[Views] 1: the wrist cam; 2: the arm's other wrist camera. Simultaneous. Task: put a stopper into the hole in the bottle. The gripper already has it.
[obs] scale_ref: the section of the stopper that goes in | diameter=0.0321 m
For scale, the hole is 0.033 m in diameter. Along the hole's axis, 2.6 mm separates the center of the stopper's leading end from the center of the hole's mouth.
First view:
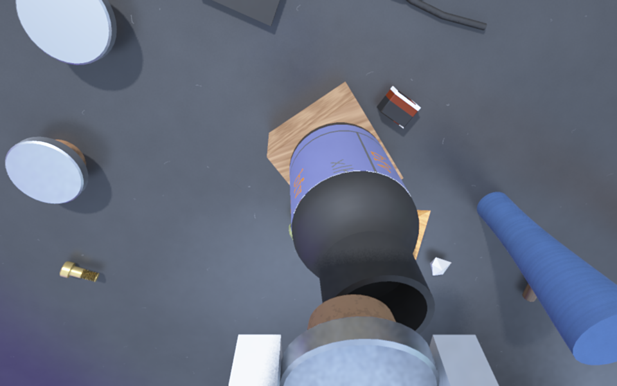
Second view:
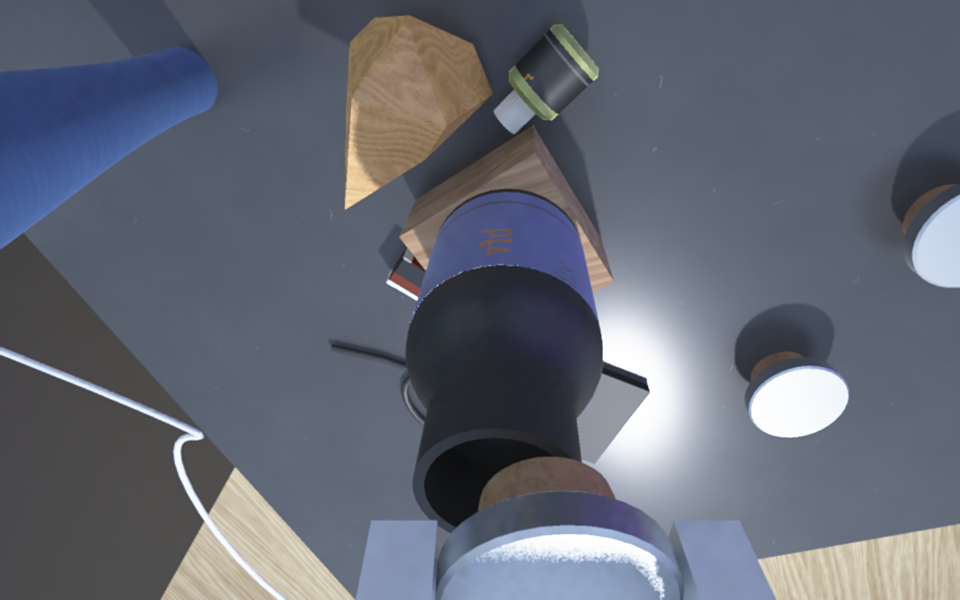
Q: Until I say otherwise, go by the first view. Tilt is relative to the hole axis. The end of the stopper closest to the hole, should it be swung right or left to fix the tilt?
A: It should be swung left.
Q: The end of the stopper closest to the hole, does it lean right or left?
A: It leans right.
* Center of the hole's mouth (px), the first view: (379, 316)
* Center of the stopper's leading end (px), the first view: (350, 324)
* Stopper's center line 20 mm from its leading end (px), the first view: (357, 382)
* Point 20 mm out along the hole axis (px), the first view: (395, 371)
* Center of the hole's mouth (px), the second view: (497, 491)
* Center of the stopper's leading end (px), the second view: (546, 503)
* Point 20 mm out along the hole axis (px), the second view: (494, 577)
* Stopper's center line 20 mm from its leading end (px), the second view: (557, 593)
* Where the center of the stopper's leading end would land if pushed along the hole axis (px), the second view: (545, 493)
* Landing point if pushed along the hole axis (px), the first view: (349, 318)
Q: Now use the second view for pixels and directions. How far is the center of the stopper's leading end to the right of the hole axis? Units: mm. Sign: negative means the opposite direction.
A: 10
